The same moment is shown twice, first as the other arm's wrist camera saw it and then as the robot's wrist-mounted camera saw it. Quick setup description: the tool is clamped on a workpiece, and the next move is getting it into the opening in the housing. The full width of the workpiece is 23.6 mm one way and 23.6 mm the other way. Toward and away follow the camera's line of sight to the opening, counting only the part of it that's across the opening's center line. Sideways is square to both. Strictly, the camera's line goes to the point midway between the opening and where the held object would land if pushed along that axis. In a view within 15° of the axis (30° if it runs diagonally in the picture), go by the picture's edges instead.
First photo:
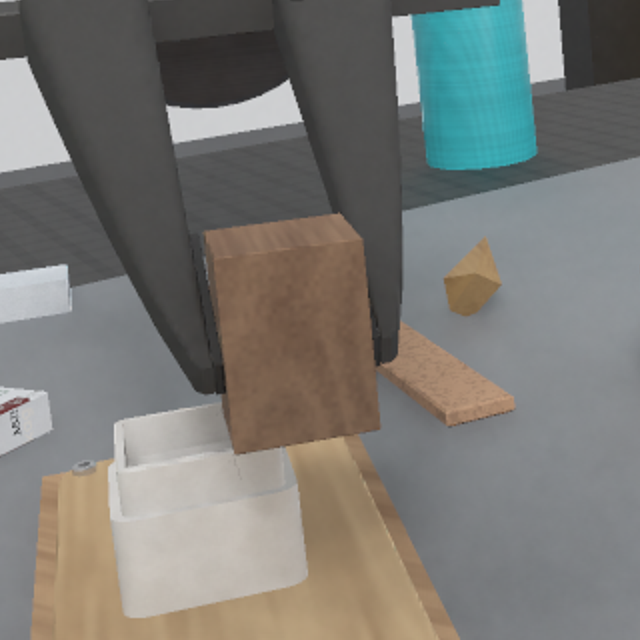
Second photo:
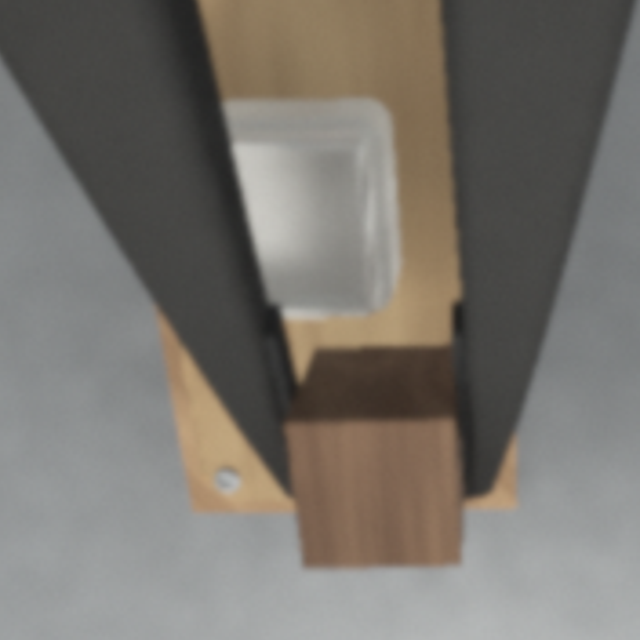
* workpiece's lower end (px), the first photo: (299, 421)
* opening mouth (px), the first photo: (194, 430)
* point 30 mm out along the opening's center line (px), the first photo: (174, 273)
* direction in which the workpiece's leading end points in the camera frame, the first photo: [0.07, 0.99, 0.13]
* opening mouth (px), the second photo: (282, 233)
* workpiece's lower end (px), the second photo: (392, 413)
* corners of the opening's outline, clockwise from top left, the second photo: (192, 153), (353, 150), (367, 307), (216, 310)
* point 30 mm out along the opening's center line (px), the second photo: (246, 289)
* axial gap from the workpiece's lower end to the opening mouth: 8 mm
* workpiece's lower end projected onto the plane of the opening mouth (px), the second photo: (396, 394)
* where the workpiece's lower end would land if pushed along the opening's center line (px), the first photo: (305, 466)

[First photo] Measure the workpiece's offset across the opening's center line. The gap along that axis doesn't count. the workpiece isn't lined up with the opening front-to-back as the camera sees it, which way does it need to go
back, away from the camera

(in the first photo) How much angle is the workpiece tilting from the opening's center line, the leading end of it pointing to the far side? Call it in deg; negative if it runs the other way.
-1

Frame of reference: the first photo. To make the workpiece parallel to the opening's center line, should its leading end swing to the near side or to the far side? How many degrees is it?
far side, 1 deg

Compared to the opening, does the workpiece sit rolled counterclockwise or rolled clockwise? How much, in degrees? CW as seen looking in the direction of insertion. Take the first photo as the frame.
0 deg
